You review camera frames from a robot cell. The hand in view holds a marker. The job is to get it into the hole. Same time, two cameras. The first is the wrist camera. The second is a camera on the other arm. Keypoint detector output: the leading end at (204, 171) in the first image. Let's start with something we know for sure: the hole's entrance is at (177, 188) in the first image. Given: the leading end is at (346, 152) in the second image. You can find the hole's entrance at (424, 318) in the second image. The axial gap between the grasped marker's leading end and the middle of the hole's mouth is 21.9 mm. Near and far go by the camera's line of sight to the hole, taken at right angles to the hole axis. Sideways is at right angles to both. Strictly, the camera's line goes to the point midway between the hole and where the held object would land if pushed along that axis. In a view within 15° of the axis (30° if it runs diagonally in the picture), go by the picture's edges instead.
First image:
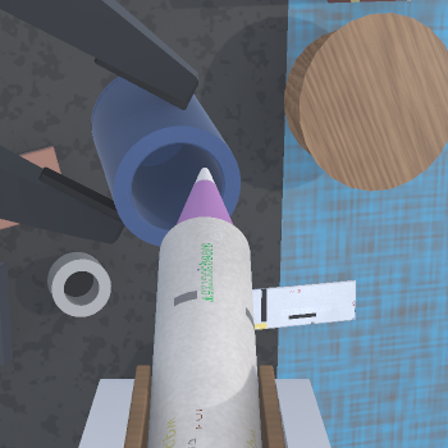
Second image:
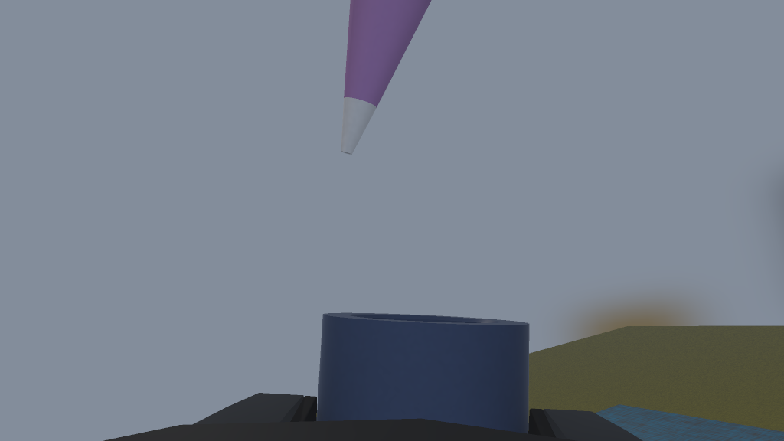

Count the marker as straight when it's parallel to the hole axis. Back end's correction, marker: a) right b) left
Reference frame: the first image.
a

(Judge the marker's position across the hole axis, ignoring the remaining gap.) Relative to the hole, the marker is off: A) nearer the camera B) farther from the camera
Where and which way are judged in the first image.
A

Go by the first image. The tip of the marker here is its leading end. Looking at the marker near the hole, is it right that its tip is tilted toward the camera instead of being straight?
Yes

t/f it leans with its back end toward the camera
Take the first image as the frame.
false

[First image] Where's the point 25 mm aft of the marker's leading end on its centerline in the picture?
(204, 245)

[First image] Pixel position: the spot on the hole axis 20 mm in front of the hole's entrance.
(195, 226)

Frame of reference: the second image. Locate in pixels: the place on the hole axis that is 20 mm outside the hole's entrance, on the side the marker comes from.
(429, 176)

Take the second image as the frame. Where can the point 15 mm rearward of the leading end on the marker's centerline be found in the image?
(375, 47)

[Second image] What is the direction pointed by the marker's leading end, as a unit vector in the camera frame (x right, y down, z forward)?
[-0.26, 0.96, -0.01]

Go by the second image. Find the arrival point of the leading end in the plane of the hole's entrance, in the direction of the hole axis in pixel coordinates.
(337, 315)

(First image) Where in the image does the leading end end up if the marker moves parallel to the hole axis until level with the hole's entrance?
(183, 133)

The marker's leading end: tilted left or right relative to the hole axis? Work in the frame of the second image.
Left
